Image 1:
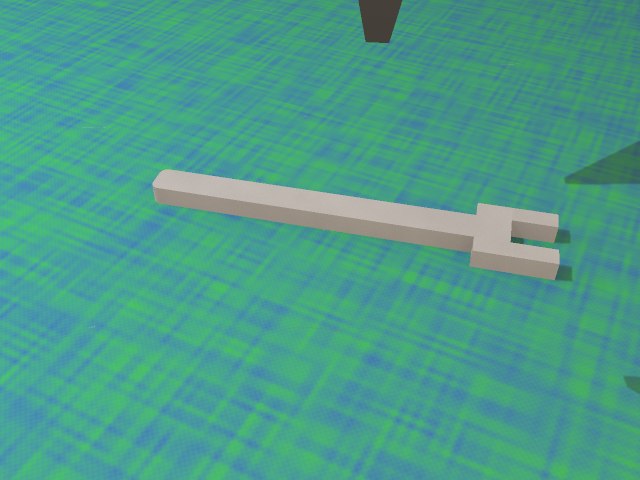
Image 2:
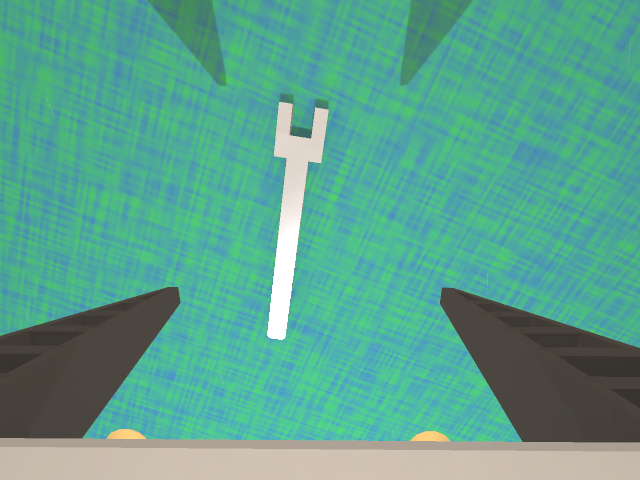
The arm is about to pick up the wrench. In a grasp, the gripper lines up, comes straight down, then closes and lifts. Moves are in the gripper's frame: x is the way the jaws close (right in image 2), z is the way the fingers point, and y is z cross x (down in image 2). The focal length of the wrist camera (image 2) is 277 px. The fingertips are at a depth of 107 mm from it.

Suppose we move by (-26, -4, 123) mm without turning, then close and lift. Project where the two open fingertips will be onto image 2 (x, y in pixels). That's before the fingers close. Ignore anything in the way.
(222, 219) and (346, 219)

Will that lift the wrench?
Yes

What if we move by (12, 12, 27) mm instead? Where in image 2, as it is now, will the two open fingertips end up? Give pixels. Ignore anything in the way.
(233, 290) and (439, 291)
